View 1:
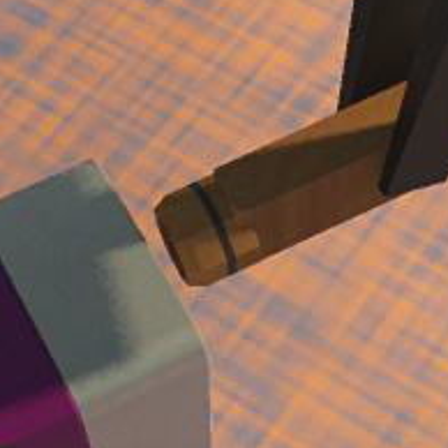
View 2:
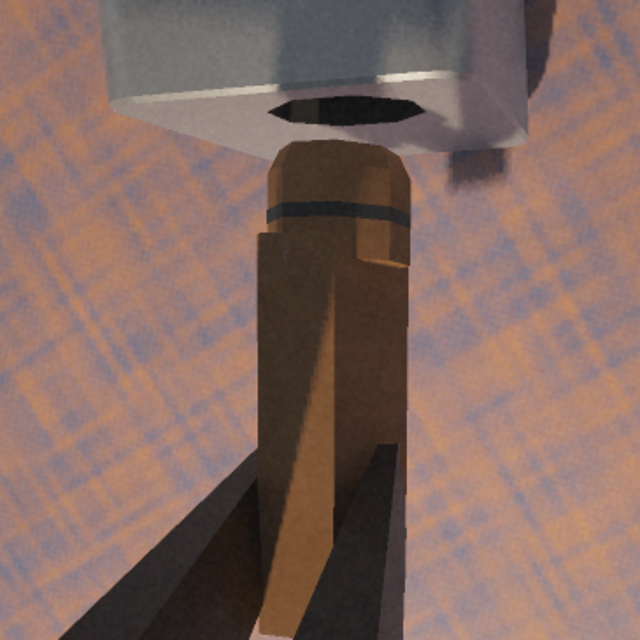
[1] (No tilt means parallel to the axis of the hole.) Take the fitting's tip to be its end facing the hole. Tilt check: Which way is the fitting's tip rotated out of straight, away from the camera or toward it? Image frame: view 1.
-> The tip is rotated 6° away from the camera.
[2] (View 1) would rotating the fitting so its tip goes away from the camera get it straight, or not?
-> no
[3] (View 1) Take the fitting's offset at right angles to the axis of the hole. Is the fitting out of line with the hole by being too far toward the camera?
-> Yes
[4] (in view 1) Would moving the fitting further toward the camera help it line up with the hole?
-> No
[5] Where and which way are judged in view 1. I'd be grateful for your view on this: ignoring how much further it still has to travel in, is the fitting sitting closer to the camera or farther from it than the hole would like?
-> closer
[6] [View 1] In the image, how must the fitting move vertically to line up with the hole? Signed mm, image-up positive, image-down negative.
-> -2.4 mm
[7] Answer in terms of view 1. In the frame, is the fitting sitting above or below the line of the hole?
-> Above
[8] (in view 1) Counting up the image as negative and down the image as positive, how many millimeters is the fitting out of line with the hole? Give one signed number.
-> -2.4 mm
